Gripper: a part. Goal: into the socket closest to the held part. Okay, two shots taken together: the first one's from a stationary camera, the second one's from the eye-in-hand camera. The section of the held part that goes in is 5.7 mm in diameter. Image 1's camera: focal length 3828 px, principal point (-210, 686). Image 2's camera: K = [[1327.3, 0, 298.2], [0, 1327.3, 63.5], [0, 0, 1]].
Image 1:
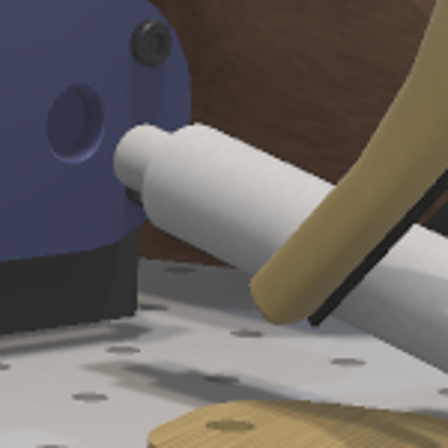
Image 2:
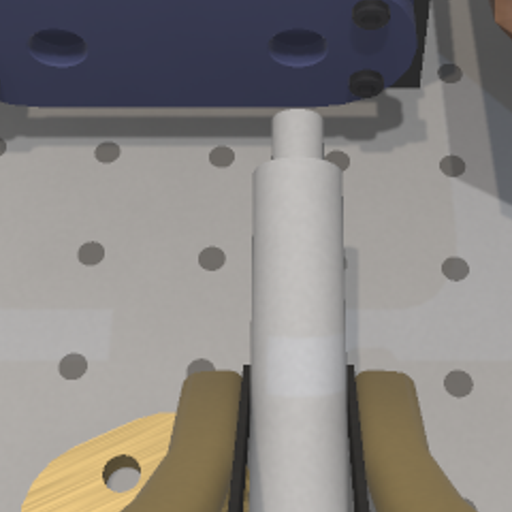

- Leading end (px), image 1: (137, 155)
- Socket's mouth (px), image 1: (76, 124)
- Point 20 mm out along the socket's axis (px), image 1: (224, 154)
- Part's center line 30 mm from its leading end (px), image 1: (368, 267)
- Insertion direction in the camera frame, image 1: [-0.57, -0.24, 0.78]
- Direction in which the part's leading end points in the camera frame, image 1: [-0.57, -0.41, 0.72]
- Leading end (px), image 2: (297, 119)
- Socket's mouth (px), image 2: (298, 48)
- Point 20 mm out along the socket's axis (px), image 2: (297, 199)
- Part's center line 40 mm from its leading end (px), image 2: (299, 496)
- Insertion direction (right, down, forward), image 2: [0.00, -0.80, 0.60]
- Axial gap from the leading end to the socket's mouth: 8.7 mm
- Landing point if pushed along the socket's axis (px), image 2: (297, 56)
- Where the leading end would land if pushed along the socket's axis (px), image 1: (75, 142)

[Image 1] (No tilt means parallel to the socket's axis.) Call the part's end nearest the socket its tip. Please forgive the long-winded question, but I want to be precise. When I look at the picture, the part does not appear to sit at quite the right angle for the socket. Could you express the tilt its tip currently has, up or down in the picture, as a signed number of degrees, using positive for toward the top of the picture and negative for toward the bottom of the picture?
+10°

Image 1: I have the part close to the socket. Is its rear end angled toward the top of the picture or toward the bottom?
Bottom

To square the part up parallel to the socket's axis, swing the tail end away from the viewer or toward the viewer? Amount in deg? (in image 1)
Toward, 3 degrees

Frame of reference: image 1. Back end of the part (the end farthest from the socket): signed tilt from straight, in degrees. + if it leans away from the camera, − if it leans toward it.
3°

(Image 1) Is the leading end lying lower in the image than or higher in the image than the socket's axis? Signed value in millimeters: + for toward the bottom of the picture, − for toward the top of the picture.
1.6

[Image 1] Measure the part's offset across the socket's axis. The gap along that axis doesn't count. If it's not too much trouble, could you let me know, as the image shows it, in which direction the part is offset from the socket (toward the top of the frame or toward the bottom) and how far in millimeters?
Toward the bottom of the frame, 1.6 mm

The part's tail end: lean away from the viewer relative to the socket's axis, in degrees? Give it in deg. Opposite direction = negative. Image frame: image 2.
10

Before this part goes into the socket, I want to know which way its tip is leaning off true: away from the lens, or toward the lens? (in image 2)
Toward the lens
